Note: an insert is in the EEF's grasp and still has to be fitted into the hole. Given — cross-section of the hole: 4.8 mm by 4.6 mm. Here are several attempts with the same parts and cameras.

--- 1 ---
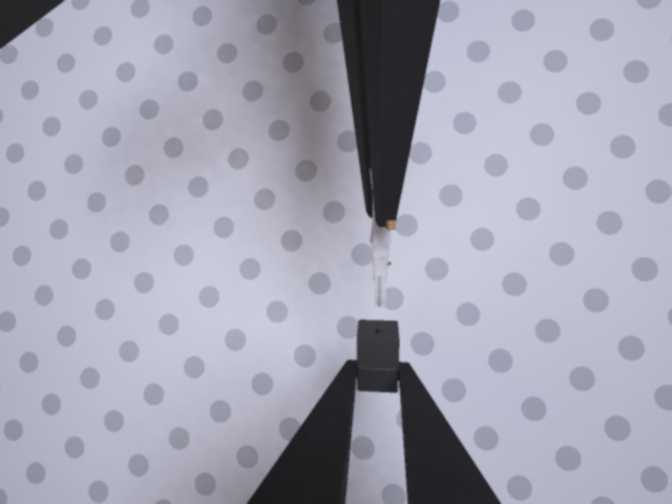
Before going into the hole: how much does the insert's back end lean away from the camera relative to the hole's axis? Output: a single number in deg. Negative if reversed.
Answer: -2

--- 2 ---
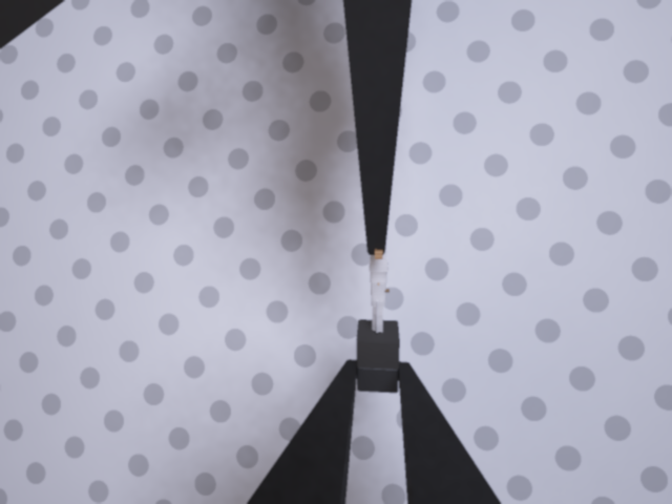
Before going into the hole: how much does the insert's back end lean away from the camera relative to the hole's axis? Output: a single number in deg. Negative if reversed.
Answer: 0
